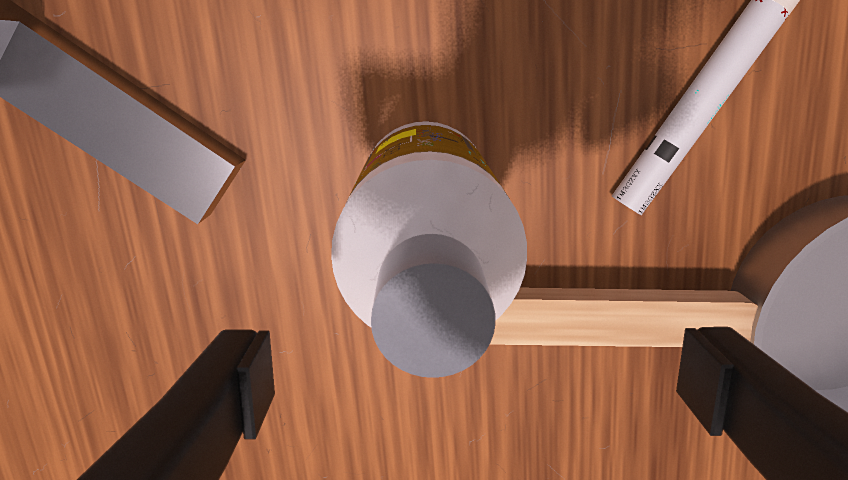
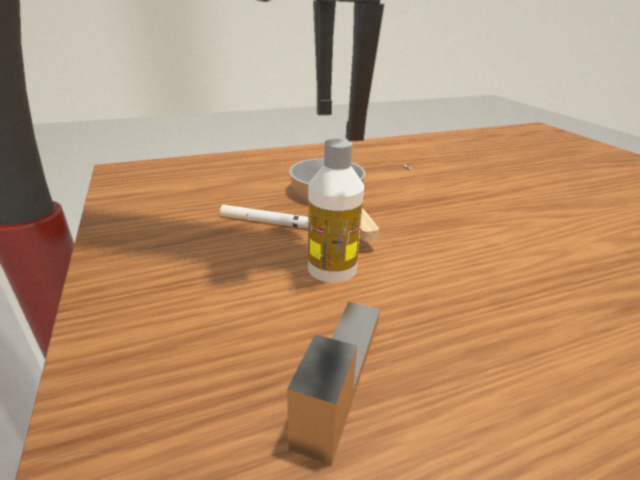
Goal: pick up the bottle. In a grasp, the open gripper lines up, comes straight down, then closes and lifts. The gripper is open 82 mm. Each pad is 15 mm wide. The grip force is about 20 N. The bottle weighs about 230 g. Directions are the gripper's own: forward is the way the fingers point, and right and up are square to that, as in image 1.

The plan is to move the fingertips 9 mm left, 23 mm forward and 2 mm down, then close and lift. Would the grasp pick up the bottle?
Yes.
